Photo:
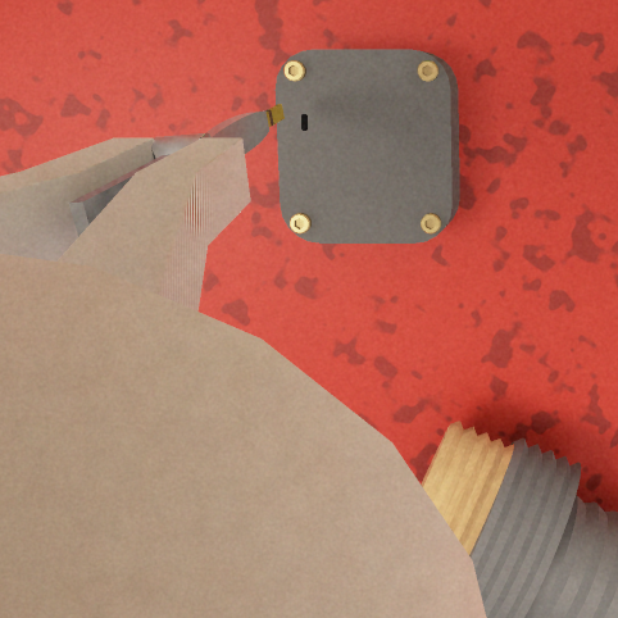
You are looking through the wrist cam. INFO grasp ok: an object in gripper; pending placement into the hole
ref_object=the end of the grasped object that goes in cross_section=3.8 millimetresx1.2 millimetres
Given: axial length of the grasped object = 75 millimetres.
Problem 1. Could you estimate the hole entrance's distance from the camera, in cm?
19.7 cm

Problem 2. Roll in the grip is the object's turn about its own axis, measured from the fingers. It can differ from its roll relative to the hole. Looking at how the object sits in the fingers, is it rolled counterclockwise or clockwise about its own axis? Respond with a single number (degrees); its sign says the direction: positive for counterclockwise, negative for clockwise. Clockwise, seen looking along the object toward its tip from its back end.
4

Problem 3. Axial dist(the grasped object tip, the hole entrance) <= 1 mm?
no

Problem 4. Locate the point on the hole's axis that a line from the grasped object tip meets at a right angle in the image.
[290, 124]

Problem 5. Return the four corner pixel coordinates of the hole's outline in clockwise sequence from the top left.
[300, 113], [307, 113], [308, 130], [301, 130]

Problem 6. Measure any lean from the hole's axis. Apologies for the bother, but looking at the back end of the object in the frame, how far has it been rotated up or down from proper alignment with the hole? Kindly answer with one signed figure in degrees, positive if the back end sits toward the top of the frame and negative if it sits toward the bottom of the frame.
-11°

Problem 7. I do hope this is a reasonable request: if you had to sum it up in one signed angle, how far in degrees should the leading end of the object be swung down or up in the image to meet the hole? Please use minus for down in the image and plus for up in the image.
-11°

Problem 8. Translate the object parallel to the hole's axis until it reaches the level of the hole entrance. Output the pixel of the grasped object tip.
[295, 110]

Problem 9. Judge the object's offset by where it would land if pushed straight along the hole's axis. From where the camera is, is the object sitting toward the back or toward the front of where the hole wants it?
back

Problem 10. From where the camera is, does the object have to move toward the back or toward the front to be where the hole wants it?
front

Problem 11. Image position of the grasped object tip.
[280, 111]

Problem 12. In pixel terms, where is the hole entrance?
[304, 122]

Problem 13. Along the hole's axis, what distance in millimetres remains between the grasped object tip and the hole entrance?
9.3 mm

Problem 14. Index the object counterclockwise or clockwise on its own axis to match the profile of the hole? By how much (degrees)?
4 degrees clockwise

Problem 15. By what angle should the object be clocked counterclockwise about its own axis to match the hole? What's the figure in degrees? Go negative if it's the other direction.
-4

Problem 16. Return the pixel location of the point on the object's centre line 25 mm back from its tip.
[235, 137]

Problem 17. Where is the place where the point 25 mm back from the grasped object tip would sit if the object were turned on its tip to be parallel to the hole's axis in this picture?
[233, 115]

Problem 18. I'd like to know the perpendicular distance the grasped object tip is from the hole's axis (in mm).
3.8
